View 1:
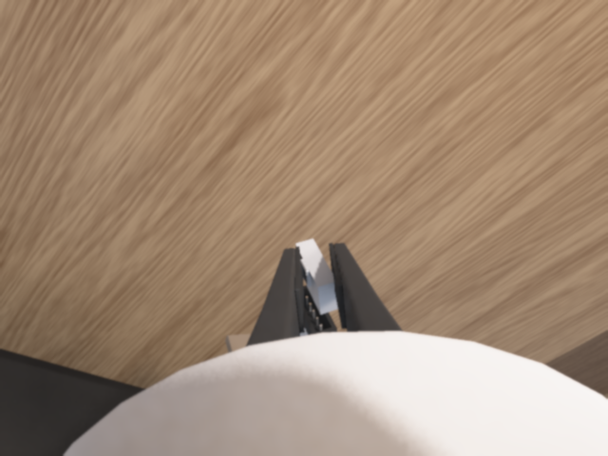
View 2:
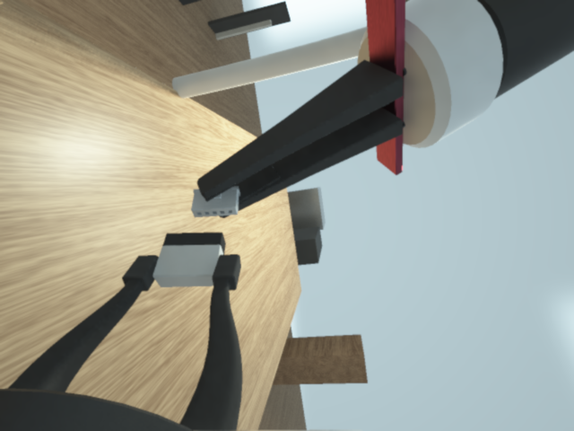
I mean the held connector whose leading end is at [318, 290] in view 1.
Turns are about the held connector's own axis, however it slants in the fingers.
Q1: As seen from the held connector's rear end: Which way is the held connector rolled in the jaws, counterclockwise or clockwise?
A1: counterclockwise
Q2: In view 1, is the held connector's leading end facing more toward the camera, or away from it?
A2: away
